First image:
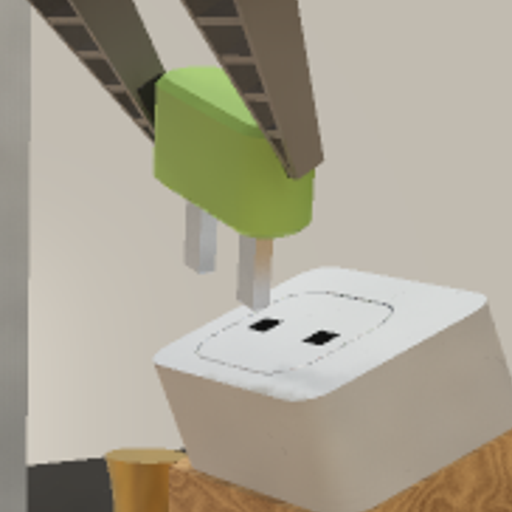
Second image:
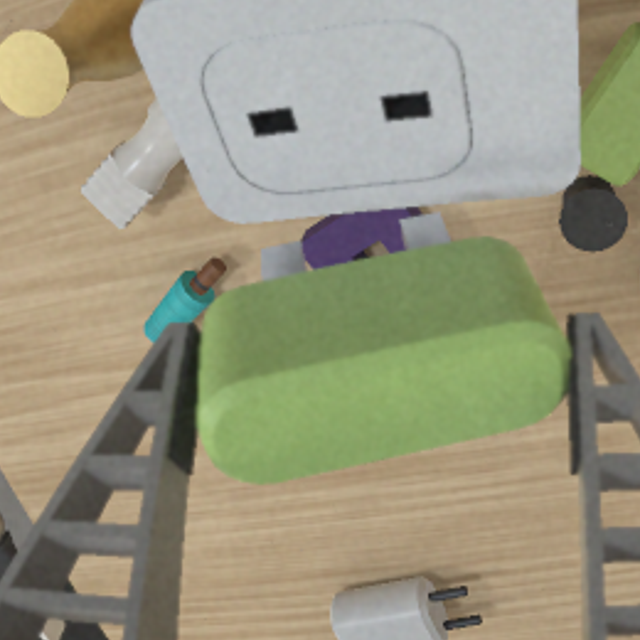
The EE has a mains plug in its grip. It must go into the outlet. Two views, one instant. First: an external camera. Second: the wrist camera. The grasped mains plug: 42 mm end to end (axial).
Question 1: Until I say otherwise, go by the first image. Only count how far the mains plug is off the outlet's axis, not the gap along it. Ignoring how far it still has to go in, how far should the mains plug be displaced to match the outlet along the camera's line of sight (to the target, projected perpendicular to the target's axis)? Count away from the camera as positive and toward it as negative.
+6 mm
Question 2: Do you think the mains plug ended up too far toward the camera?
Yes
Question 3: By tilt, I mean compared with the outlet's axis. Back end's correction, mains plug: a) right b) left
b
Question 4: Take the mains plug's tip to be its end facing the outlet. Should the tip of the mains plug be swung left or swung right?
It should be swung right.
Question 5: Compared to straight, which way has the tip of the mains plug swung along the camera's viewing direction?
Away from the camera
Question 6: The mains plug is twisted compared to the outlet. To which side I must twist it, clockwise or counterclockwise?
Counterclockwise
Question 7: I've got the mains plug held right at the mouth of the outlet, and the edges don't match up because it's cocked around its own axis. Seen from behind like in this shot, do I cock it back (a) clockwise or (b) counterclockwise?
b
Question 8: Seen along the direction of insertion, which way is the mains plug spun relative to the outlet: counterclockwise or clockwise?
It's spun clockwise.
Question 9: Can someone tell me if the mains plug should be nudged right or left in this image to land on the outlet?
It should be nudged right.
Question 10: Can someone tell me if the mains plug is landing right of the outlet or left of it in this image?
It's landing left of it.
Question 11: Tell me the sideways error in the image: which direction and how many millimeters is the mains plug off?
Left, 10 mm
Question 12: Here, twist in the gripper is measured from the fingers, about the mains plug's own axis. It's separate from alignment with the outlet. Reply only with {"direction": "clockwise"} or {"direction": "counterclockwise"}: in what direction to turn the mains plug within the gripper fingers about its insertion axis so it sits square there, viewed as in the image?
{"direction": "clockwise"}
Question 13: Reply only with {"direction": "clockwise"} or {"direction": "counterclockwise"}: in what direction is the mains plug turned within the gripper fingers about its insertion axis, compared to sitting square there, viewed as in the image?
{"direction": "counterclockwise"}
